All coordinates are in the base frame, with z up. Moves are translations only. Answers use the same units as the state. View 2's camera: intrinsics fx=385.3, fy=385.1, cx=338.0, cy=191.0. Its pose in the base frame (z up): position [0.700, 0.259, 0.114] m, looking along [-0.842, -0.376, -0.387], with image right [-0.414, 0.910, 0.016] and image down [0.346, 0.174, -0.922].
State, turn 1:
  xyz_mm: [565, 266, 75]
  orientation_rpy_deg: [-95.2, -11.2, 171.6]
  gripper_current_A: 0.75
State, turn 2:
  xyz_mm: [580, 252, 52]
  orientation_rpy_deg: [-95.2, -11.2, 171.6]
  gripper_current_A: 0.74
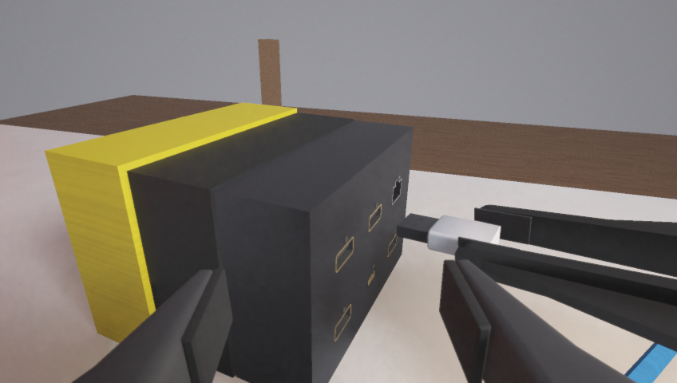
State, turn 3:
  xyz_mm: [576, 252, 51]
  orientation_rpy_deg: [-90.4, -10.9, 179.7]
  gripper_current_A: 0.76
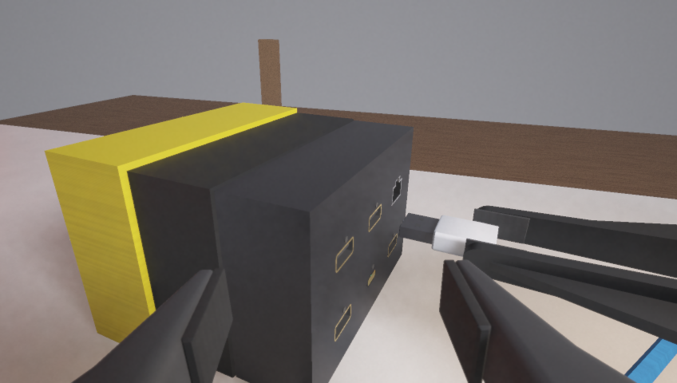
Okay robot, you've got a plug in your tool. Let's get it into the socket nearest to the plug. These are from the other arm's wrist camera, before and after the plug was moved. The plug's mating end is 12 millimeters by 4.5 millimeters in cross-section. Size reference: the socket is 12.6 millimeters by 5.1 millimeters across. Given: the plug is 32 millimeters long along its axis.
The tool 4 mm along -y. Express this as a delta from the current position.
[0, -4, 0]
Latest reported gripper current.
0.76 A
